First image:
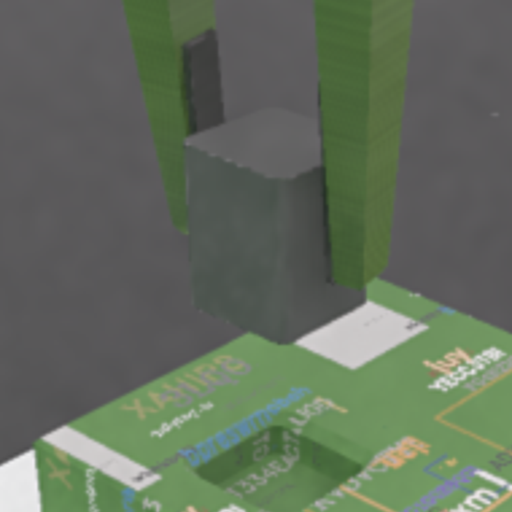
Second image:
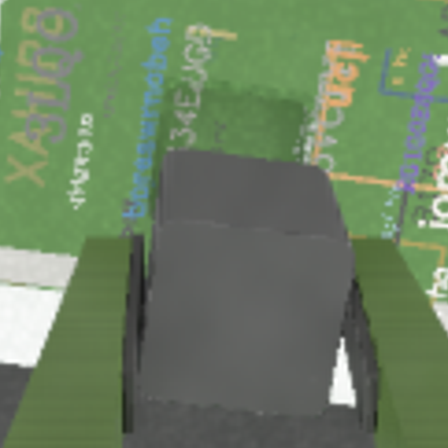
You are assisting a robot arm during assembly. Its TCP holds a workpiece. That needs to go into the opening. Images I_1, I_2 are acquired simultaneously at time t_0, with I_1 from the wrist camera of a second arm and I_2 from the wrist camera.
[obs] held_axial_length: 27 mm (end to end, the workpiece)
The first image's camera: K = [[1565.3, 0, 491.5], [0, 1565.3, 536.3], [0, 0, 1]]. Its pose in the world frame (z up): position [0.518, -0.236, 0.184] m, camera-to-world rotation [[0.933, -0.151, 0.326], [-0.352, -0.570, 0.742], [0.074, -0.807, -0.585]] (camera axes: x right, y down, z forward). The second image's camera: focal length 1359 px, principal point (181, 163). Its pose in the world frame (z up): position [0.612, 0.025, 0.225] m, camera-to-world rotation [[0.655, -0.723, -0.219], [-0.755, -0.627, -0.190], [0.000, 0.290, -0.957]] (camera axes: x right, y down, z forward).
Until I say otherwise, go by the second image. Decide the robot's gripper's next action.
It's lined up and straight, so slide it straight in.

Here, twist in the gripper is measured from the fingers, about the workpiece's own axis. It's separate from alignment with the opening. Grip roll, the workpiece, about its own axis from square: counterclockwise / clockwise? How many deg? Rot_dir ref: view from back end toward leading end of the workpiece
clockwise, 8°
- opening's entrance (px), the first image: (279, 460)
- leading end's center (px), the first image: (279, 302)
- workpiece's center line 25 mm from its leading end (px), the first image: (278, 153)
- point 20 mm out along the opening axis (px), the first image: (279, 357)
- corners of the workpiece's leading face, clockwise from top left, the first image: (184, 303), (275, 261), (372, 302), (284, 348)
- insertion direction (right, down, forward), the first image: [-0.07, 0.81, 0.59]
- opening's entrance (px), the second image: (228, 167)
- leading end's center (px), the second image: (236, 235)
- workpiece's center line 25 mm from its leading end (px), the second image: (244, 314)
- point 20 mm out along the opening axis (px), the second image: (233, 211)
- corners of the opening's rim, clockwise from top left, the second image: (164, 86), (313, 106), (289, 245), (144, 227)
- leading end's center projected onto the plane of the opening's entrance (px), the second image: (228, 166)
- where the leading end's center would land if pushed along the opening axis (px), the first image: (280, 459)
